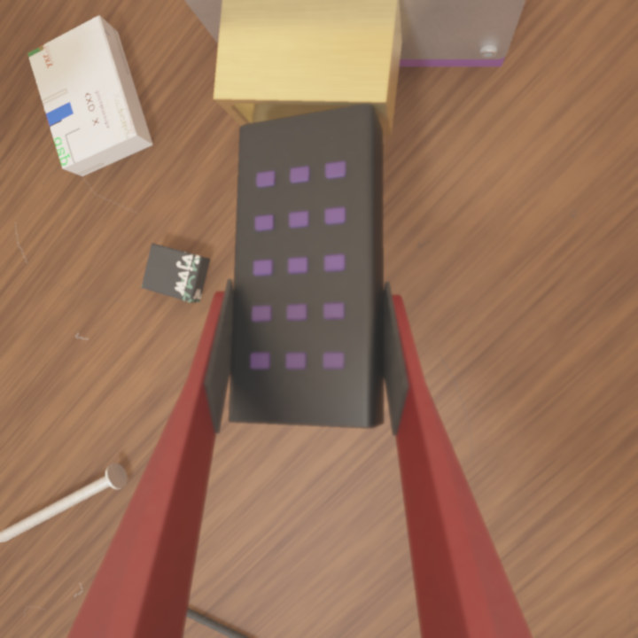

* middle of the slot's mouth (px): [307, 118]
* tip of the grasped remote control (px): [311, 129]
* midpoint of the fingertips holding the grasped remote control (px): [308, 305]
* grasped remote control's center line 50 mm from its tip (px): [308, 305]
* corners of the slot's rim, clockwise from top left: [230, 104], [373, 107], [378, 131], [252, 127]
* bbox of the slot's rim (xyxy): [230, 104, 378, 131]
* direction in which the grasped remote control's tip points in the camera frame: [0.01, -0.99, 0.13]
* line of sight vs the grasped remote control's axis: 60°
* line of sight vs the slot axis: 70°
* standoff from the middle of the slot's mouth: 3.8 mm
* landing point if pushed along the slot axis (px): [312, 115]
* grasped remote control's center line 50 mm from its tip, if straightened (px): [293, 307]
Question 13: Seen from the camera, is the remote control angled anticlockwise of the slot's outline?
Yes
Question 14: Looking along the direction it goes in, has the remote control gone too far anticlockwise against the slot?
Yes
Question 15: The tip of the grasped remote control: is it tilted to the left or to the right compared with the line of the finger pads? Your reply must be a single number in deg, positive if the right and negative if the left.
0
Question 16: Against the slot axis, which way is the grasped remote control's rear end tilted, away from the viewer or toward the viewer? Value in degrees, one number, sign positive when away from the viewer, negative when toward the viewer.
-11
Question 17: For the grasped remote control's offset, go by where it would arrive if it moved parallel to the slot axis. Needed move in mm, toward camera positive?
-2.6 mm
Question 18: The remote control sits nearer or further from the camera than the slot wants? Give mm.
Nearer, 2.6 mm.
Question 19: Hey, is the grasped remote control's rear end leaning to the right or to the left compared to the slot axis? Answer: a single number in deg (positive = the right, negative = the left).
4
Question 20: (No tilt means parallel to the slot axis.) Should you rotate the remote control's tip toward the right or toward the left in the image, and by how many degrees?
Toward the right, 4°
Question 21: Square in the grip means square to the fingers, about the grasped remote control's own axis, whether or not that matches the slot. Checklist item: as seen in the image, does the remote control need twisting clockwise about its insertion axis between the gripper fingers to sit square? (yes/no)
Yes
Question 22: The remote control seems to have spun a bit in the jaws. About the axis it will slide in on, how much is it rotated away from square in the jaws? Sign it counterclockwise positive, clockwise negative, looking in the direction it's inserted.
19°
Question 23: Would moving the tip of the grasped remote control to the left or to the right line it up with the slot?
left
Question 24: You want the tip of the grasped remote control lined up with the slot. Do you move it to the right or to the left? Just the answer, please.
left
